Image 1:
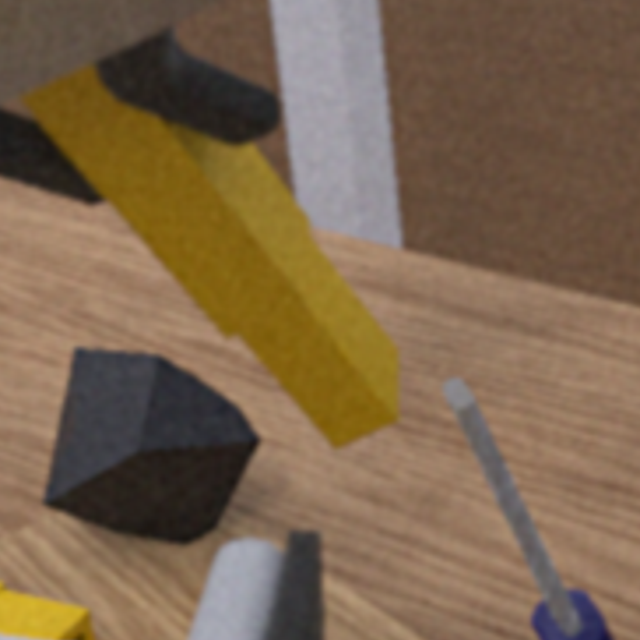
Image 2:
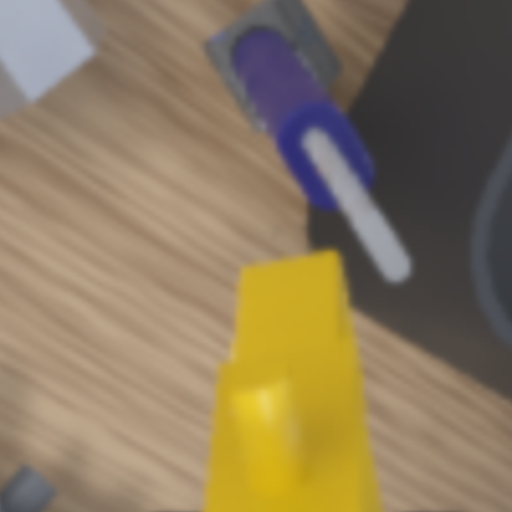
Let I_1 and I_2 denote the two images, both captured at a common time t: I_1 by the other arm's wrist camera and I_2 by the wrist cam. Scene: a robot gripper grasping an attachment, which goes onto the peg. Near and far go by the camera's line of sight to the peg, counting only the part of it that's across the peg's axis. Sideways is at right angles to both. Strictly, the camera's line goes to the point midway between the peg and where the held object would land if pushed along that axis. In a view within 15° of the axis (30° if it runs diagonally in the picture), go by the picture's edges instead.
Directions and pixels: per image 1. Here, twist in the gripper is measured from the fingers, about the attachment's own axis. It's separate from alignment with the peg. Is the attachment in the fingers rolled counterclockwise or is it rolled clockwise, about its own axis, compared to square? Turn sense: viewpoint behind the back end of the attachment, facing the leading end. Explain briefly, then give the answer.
Across its leading end, its midline runs from (335, 414) to (400, 384)
Square in the fingers, that would run from (336, 409) to (399, 389)
So it's rolled about 11° counterclockwise
So: Counterclockwise

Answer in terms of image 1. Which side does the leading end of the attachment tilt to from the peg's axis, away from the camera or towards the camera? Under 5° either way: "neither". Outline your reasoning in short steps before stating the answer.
If it were straight, the attachment would be seen about 59° from end-on
It's seen about 57° from end-on
Its back end leans 59 - 57 = 2° towards the camera, so its leading end points away from the camera
So: neither

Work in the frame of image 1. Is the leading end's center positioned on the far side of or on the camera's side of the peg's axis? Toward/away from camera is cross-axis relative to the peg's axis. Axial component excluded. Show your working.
Image 1: leading end at (367, 399), peg at (457, 393)
Image 2: leading end at (302, 326), peg at (384, 247)
Let g be the gap along the axis, d the offset away from image 1's camera, and s the offset to the right in image 1
s ≈ -10.6 mm
In image 1 it looks 4.3 mm out along the axis: 0.85 g + 0.53 d + 0.01 s = 4.3
In image 2 it looks 2.0 mm out along the axis: 0.31 g - 0.95 d + 0.08 s = 2.0
Solving: g = 5.9 mm, d = -1.1 mm
So: Camera's side

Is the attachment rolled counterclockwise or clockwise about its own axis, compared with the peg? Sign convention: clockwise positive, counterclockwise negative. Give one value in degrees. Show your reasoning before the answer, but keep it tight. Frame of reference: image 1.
Across its leading end, its midline runs from (335, 414) to (400, 384)
Matched to the peg, that would run from (337, 422) to (398, 376)
So it's rolled about 20° clockwise
So: 20

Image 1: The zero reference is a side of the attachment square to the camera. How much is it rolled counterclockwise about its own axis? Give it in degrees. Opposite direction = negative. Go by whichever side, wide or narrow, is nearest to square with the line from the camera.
-25

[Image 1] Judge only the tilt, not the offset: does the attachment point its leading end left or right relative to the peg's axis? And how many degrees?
10° right

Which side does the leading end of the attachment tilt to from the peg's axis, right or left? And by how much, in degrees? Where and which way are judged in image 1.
10° right

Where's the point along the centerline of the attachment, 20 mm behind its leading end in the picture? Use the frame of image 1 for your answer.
(279, 290)

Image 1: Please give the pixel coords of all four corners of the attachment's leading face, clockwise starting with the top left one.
(337, 377), (400, 347), (400, 422), (334, 453)

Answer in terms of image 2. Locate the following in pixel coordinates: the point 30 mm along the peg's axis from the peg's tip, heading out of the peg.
(446, 343)

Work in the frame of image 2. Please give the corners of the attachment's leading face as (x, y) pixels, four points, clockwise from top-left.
(238, 266), (338, 248), (364, 383), (268, 399)

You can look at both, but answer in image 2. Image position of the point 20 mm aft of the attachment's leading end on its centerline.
(302, 425)

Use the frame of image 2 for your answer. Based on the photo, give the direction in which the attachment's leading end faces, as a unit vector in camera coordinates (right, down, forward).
[0.00, -0.50, 0.87]

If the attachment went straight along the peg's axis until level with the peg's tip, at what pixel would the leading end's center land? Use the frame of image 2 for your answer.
(295, 308)

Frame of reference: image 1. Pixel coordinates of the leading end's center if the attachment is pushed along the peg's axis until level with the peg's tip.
(386, 434)

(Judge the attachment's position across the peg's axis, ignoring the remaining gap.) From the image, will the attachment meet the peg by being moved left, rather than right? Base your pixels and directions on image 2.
No
